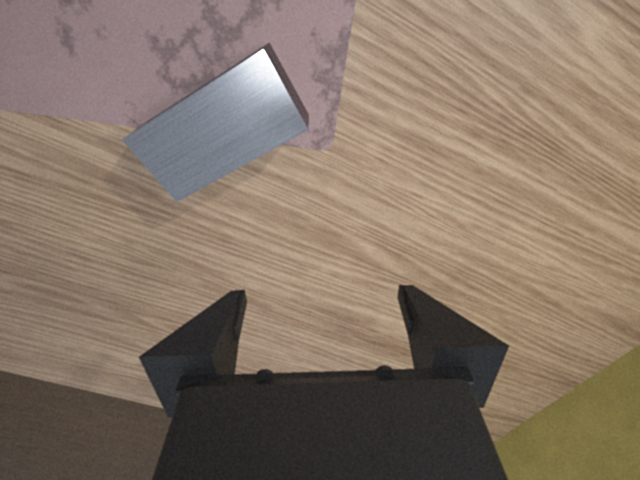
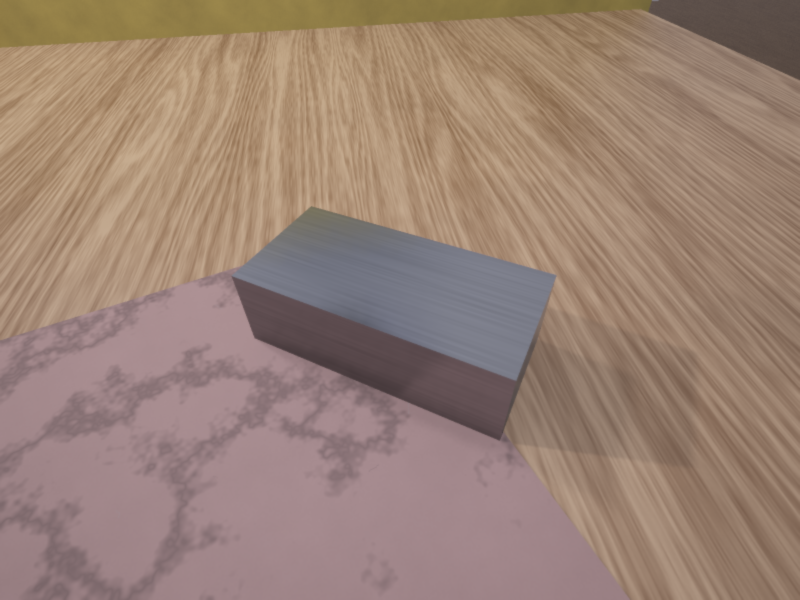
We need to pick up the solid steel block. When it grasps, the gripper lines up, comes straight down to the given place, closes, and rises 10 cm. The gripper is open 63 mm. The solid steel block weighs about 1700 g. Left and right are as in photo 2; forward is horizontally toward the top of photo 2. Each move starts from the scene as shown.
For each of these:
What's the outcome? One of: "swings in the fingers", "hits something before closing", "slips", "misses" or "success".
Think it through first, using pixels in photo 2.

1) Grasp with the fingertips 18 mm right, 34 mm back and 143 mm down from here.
Open fingertips: (358, 221) and (438, 288)
Their height above the table: 19 mm
Way in: a finger hits the solid steel block at (449, 254).
Answer: hits something before closing

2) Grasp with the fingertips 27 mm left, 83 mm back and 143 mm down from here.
Open fingertips: (247, 287) and (319, 384)
Their height above the table: 19 mm
Way in: clear.
The fingers overlap it by 18 mm from their tips.
They meet a corner or a slope.
That's too steep for friction to hold.
Answer: slips
